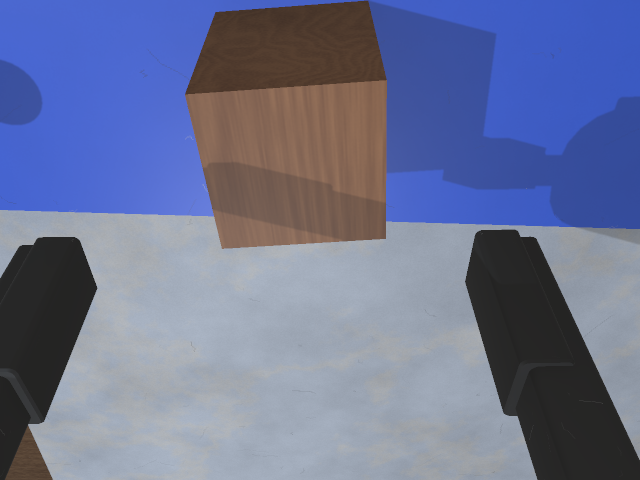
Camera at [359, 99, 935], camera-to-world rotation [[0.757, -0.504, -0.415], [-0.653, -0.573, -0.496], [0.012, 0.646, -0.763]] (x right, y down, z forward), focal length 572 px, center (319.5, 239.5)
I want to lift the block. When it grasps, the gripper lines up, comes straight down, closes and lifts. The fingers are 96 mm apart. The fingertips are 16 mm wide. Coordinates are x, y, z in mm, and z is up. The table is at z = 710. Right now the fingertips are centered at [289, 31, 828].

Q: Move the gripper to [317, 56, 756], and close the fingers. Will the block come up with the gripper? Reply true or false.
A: false

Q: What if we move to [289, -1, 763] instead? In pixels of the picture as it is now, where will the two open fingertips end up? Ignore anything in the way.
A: [216, 192] and [478, 188]

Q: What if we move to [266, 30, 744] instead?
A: [120, 144] and [371, 140]

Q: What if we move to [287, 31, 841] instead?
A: [69, 306] and [476, 299]

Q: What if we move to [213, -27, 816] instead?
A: [110, 427] and [367, 422]

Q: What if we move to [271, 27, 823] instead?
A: [70, 291] and [418, 285]

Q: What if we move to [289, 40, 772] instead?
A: [117, 129] and [417, 124]

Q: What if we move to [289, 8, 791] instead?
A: [184, 225] and [482, 220]
